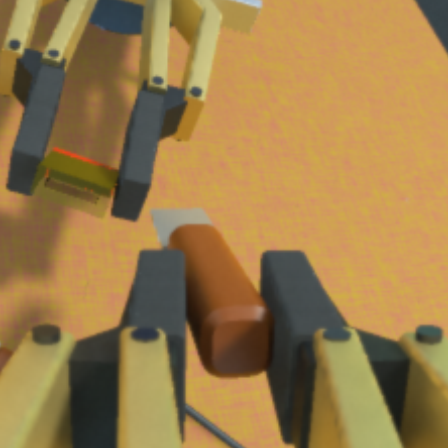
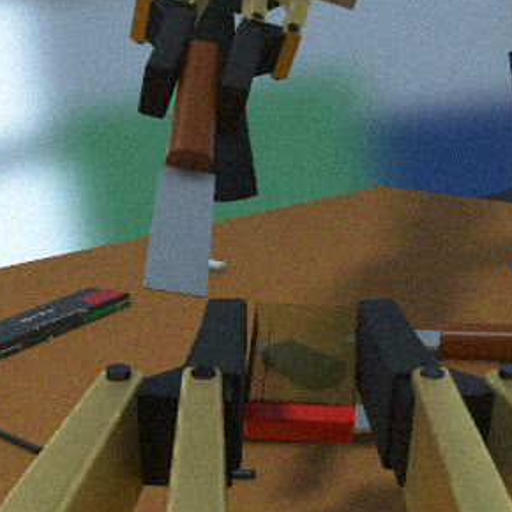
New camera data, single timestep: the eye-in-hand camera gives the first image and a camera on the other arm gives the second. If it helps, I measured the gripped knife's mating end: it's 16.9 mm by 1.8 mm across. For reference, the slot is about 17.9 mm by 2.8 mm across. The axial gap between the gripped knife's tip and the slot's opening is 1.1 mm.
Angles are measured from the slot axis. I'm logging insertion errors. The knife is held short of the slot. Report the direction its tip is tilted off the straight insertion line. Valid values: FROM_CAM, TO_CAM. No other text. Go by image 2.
FROM_CAM
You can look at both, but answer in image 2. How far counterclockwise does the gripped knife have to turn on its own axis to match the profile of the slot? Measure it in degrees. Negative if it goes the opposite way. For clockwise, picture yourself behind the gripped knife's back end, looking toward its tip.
-18
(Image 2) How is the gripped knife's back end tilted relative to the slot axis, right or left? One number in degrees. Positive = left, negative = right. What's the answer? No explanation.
6
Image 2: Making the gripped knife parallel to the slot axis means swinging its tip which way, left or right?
Left
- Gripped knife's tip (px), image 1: [175, 209]
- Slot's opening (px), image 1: [70, 191]
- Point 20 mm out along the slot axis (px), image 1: [61, 206]
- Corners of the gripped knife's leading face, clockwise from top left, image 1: [150, 208], [201, 208], [201, 211], [150, 211]
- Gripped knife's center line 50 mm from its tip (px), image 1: [196, 255]
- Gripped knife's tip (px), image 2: [174, 292]
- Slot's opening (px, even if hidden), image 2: [306, 316]
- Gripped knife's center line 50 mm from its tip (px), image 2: [189, 159]
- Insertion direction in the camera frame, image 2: [-0.10, 0.71, -0.70]
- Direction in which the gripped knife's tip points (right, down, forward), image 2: [0.00, 0.74, -0.67]
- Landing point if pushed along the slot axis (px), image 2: [173, 296]
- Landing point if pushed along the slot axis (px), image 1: [175, 209]
